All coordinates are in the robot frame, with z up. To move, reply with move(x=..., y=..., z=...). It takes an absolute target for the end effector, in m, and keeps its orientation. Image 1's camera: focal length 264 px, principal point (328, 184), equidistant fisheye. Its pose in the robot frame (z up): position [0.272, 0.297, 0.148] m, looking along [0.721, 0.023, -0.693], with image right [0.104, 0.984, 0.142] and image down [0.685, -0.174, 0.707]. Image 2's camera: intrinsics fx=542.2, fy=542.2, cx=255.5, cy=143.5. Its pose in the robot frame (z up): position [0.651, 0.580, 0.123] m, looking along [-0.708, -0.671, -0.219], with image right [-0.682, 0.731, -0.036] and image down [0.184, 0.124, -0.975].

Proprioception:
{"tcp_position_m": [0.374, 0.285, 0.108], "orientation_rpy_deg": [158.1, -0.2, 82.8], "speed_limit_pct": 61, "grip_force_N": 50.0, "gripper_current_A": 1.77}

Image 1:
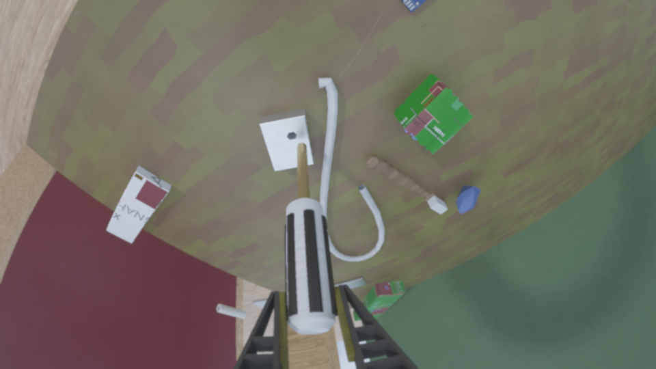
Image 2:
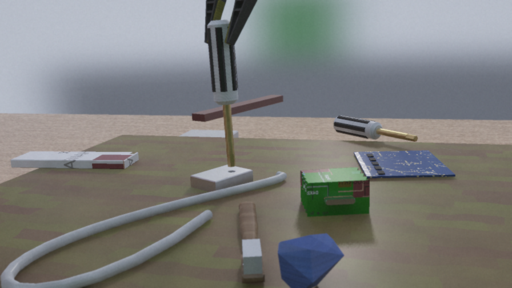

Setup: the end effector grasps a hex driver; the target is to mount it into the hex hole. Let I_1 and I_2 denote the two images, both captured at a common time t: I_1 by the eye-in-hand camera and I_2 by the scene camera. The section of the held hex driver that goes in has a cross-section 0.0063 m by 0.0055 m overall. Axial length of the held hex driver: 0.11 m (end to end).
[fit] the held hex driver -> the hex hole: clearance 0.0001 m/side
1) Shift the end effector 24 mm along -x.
move(x=0.350, y=0.285, z=0.108)
